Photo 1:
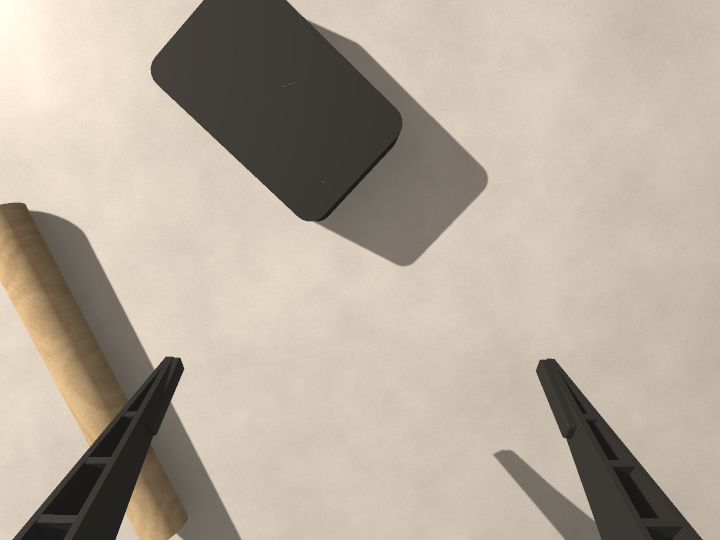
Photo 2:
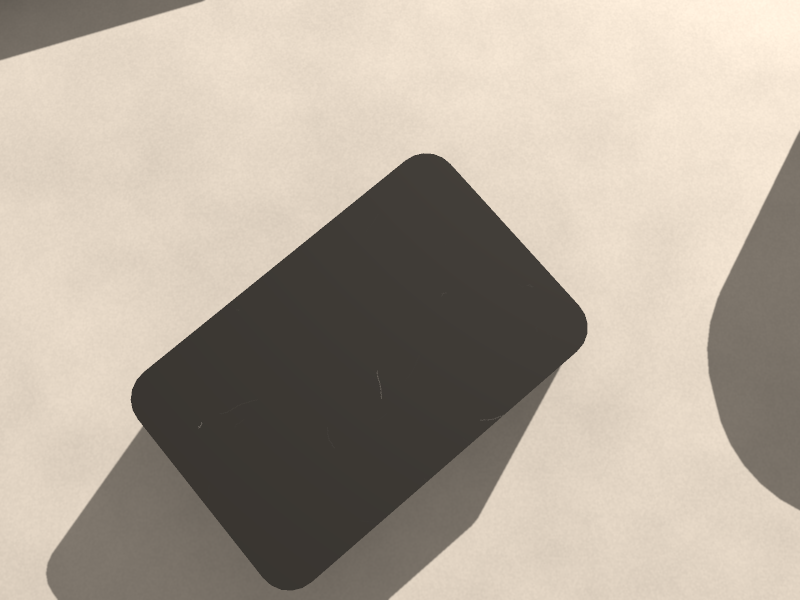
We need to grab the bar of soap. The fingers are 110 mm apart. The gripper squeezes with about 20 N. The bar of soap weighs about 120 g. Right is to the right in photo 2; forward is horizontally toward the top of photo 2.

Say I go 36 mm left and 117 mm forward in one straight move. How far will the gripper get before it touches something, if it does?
All the way
